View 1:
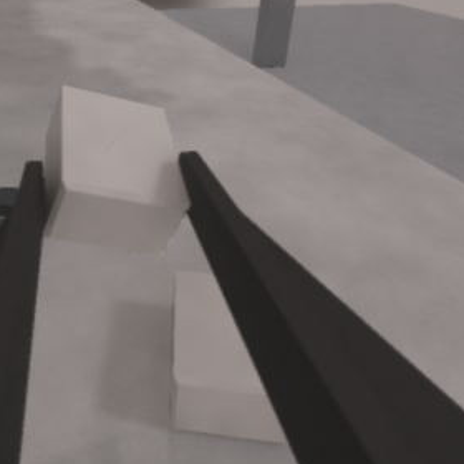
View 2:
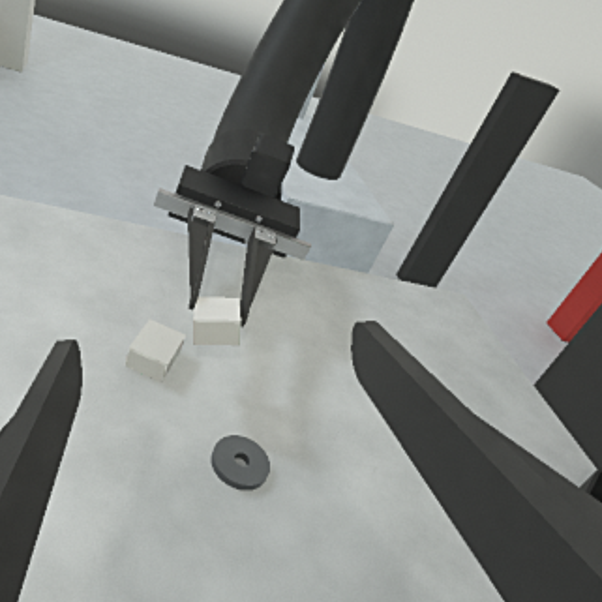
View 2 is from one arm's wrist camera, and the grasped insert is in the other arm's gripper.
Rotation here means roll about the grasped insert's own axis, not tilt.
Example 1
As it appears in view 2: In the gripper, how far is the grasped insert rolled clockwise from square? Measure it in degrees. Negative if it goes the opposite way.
-19
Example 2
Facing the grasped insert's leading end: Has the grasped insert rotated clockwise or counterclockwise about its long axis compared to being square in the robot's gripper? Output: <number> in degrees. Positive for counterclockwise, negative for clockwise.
19
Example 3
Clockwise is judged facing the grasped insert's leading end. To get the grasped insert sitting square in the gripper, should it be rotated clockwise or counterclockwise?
clockwise
